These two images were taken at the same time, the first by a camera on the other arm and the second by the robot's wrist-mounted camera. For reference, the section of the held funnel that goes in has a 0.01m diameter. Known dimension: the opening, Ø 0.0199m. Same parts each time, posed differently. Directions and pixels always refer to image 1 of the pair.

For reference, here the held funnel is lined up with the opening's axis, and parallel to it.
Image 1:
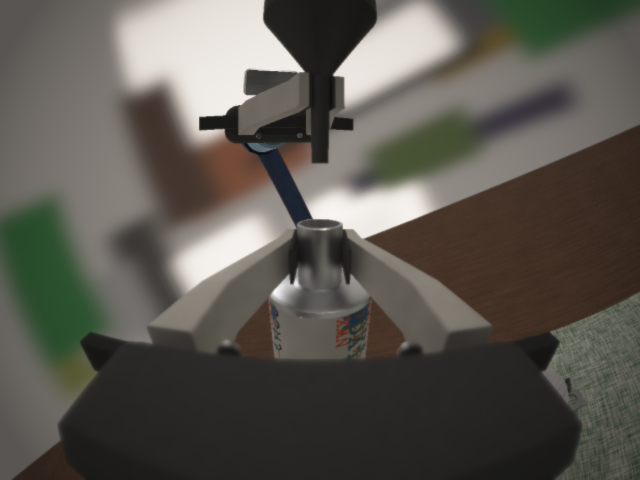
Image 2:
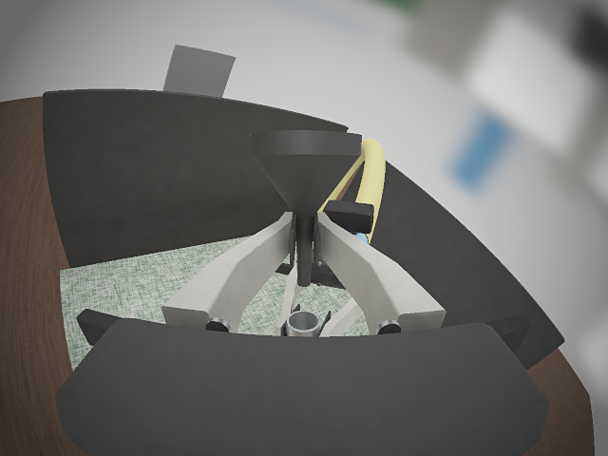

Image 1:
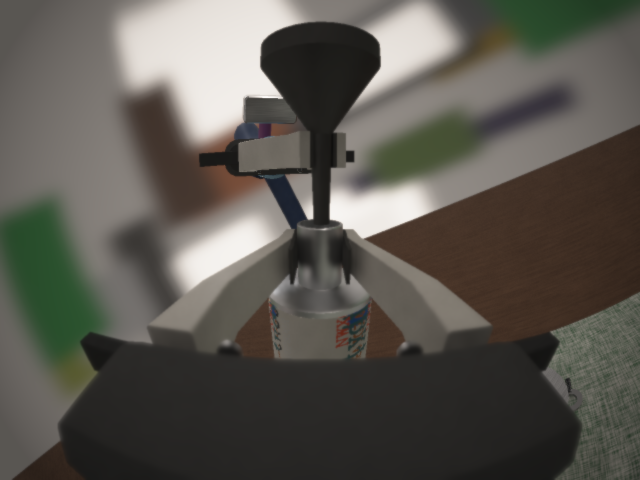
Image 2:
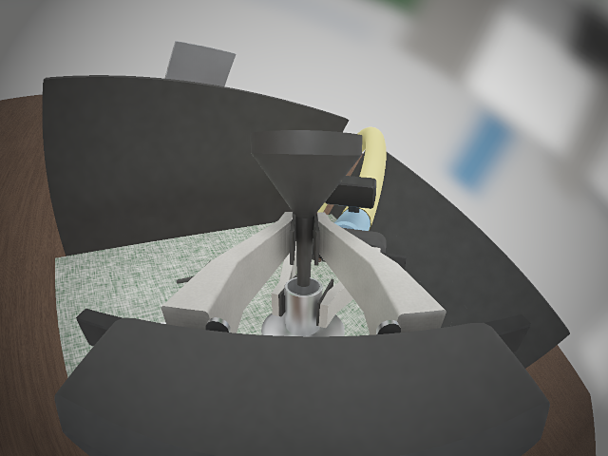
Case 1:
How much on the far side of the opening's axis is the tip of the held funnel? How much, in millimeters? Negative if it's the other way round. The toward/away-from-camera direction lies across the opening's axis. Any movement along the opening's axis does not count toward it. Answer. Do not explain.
-1.9
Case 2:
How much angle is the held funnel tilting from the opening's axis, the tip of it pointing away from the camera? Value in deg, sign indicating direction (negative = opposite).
0
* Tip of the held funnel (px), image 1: [321, 223]
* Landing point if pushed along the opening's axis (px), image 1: [321, 224]
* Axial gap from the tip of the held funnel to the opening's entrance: 0.4 mm

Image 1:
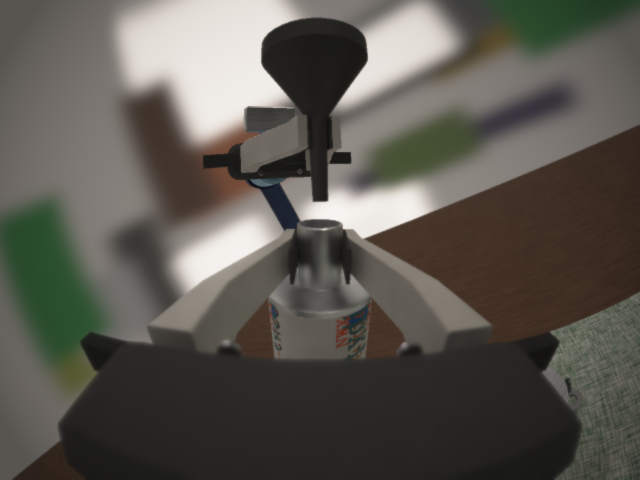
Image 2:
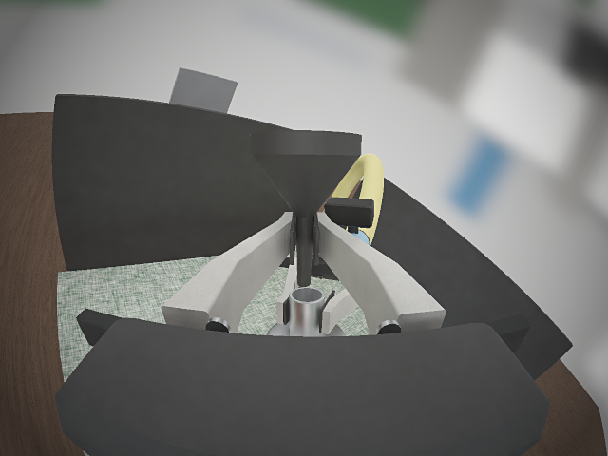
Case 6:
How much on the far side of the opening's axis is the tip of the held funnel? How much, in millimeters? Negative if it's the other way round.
5.2
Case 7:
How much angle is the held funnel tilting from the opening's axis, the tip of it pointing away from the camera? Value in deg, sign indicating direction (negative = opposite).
-6
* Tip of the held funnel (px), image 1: [320, 201]
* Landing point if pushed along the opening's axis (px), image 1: [320, 221]
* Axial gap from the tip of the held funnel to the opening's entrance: 10.1 mm
